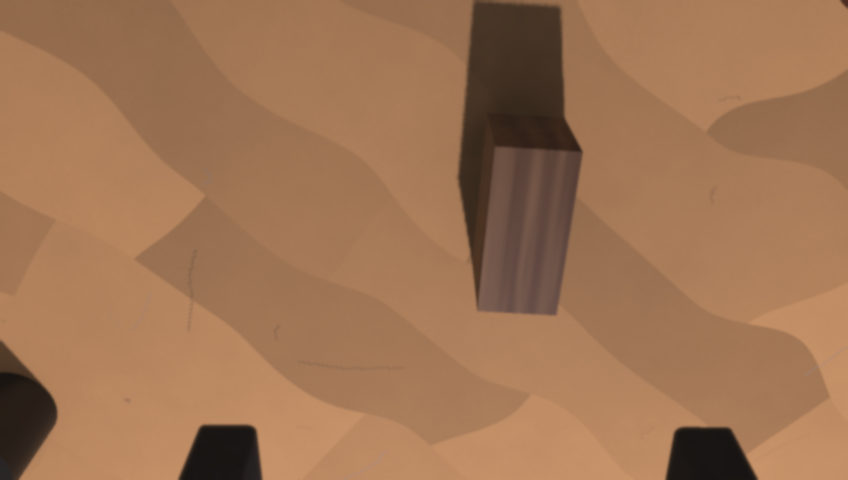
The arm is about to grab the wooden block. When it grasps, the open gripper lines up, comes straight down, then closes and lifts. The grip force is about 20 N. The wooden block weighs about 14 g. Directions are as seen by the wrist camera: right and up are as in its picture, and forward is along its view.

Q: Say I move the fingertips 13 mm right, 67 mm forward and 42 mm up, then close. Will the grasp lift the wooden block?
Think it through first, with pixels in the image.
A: Open fingertips: (368, 215) and (635, 216)
Their height above the table: 13 mm
Way in: clear.
The fingers overlap it by 14 mm from their tips.
Width at the pads: 20 mm
Once gripped, the pads press on it head-on.
Weight: about 14 g
Center of mass: (521, 213), 1 mm horizontally from the middle of where it's gripped
The pads can hold that.
Answer: Yes

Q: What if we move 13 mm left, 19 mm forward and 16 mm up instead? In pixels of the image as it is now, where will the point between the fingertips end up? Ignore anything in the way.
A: (391, 339)

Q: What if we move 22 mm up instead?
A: (463, 322)

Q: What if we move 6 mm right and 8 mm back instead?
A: (502, 462)

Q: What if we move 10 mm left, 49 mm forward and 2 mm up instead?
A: (409, 384)

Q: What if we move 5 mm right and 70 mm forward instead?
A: (468, 377)
